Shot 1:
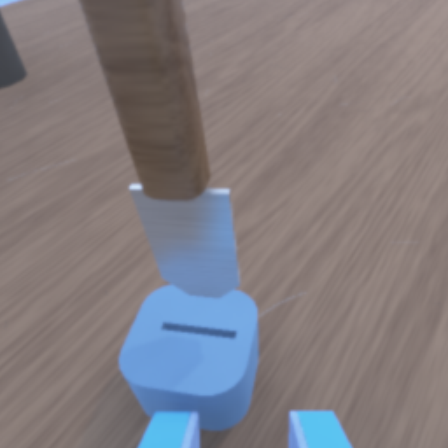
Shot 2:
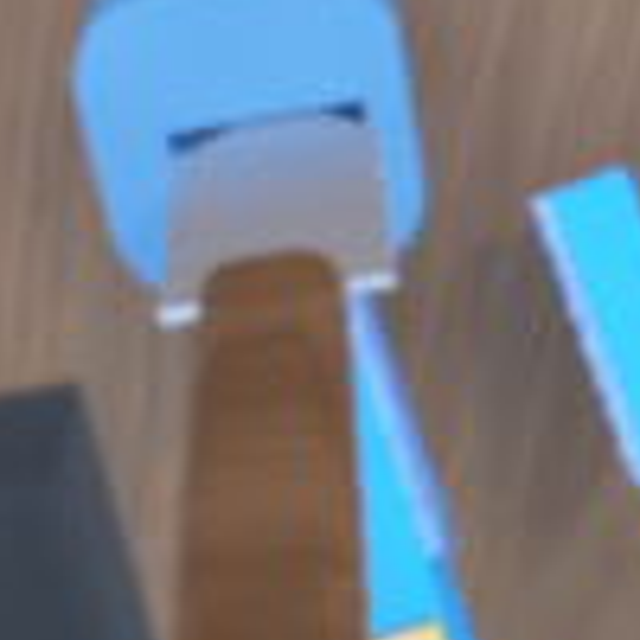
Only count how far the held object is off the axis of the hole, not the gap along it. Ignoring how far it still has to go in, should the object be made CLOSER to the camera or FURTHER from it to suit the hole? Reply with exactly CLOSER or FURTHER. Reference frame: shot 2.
FURTHER

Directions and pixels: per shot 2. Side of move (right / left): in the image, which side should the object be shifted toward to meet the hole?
Left

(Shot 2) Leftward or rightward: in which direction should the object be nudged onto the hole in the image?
Leftward

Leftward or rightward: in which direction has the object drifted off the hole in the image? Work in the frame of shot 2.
Rightward

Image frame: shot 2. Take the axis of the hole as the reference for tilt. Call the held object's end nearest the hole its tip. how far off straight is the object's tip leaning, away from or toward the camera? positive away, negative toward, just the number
-3.5°

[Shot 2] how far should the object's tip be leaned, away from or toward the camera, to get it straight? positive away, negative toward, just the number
+3.5°

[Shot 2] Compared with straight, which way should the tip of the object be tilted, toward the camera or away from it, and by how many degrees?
Away from the camera, 3.5°
